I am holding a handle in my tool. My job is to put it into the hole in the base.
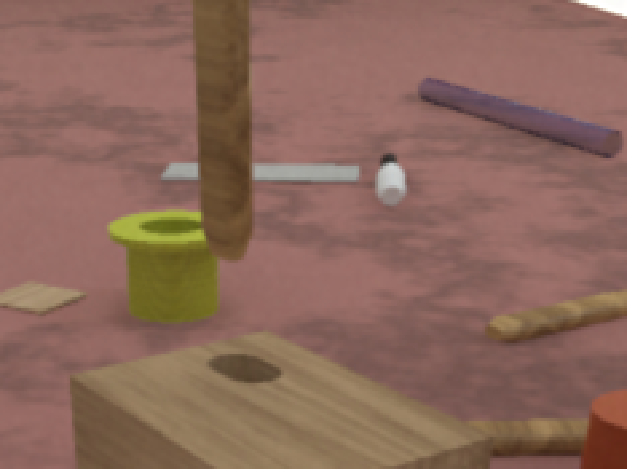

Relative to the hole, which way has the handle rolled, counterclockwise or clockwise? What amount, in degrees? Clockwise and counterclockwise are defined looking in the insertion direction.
3.3 degrees counterclockwise

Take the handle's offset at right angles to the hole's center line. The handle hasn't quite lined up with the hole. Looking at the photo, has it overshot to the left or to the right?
It has overshot to the left.

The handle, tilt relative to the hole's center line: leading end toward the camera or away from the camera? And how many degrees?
1.8 degrees away

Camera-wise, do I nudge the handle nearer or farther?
nearer

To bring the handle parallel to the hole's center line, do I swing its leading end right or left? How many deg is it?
1.5 degrees left
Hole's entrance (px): (244, 368)
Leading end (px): (227, 256)
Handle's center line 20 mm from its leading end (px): (224, 120)
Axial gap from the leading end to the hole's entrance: 13 mm
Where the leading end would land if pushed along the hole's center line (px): (227, 337)
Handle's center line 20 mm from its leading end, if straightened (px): (227, 119)
